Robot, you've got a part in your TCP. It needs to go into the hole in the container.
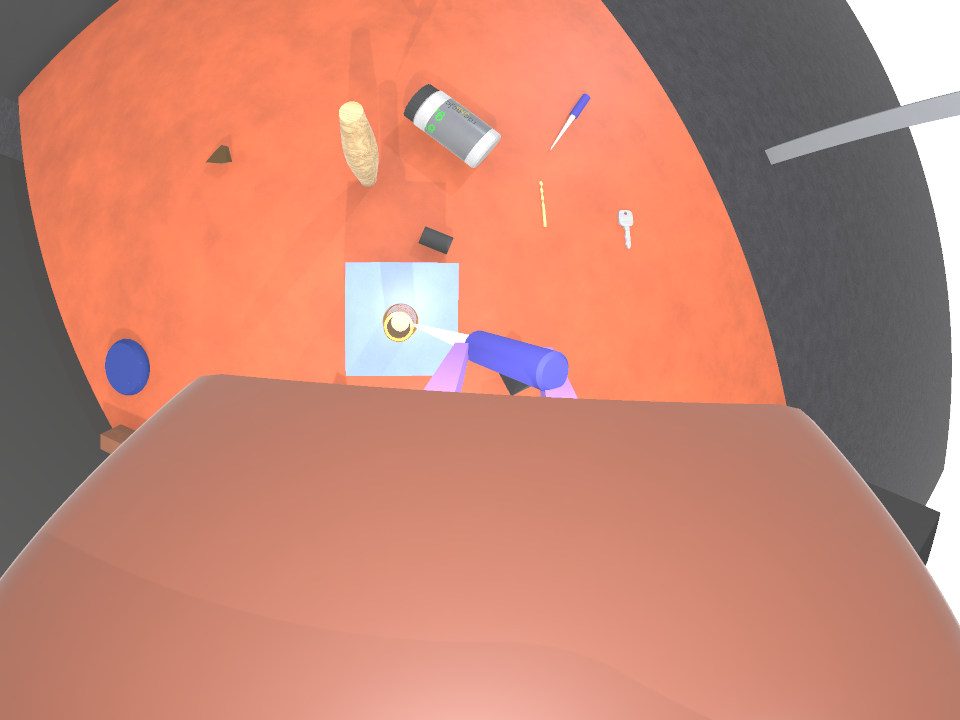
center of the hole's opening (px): (398, 326)
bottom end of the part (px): (413, 324)
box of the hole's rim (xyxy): [387, 314, 410, 338]
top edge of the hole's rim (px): (398, 314)
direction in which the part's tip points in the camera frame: [-0.50, -0.20, 0.84]
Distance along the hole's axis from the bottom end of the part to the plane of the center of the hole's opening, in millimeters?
Hard to tell when looking along the axis: probably 3 to 22 mm. A side view would settle it.
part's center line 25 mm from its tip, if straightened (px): (414, 327)
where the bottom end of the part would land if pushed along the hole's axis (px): (413, 324)
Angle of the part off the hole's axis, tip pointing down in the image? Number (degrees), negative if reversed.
-5
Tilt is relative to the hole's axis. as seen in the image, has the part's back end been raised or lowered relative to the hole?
it's been lowered.
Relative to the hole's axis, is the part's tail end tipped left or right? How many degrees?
19 deg right
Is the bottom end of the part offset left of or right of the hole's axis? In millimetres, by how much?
6 mm right
